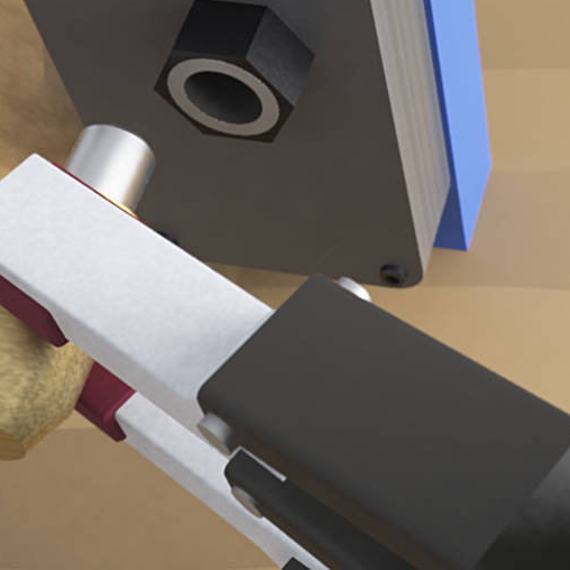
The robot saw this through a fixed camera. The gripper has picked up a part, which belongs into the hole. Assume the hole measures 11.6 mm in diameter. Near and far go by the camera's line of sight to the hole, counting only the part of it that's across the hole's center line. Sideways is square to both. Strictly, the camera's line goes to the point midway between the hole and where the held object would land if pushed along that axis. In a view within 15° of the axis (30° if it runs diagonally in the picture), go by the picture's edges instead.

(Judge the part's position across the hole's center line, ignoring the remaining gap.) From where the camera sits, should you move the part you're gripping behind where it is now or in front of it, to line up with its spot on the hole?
In front
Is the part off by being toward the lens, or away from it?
Away from the lens, 8 mm.
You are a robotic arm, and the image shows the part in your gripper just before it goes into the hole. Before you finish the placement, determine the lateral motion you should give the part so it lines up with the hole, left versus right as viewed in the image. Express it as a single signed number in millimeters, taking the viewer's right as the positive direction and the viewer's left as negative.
+10 mm
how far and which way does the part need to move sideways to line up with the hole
10 mm right
